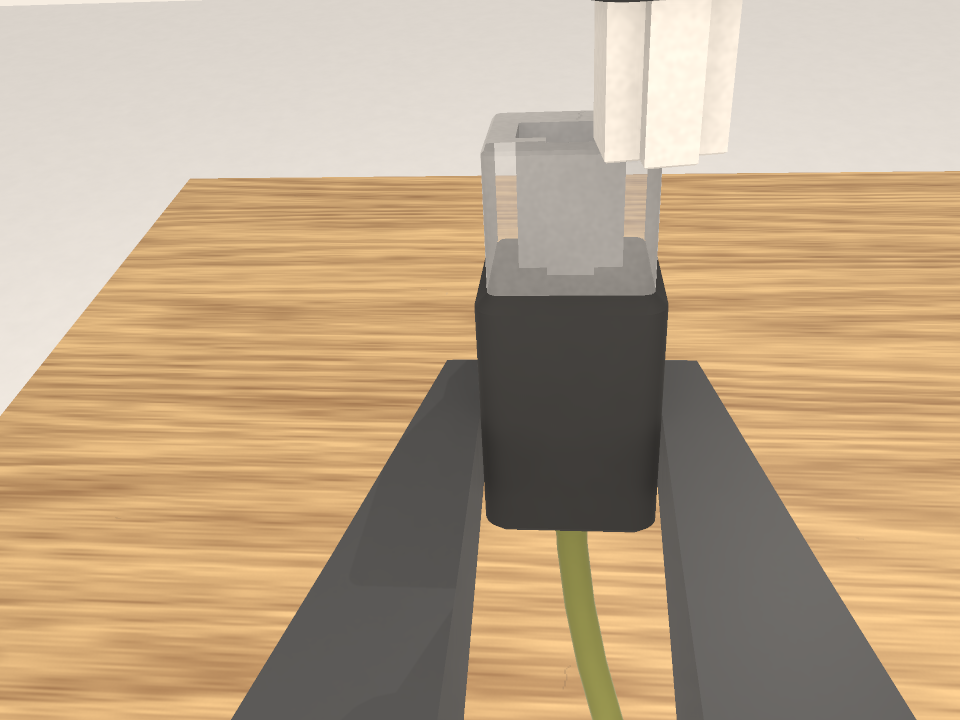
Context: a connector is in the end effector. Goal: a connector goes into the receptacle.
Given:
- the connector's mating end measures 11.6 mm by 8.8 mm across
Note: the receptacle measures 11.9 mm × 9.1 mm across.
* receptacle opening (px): (570, 128)
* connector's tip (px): (658, 146)
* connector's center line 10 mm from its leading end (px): (663, 41)
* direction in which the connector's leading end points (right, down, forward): [0.07, 0.82, 0.57]
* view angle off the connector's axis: 69°

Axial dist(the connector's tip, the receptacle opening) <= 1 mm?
yes
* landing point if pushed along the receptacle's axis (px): (657, 154)
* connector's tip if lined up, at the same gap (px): (570, 122)
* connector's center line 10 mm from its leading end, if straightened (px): (663, 38)

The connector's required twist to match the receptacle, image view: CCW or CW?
CW

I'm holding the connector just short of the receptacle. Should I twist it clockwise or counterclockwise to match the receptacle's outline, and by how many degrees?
Clockwise, 8 degrees.

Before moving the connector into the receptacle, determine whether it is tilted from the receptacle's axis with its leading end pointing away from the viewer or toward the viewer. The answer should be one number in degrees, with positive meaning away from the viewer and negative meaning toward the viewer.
+6

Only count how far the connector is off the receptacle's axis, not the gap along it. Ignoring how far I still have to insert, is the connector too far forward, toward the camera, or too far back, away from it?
It's too far forward.

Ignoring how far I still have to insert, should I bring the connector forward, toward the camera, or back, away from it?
I should bring it back.
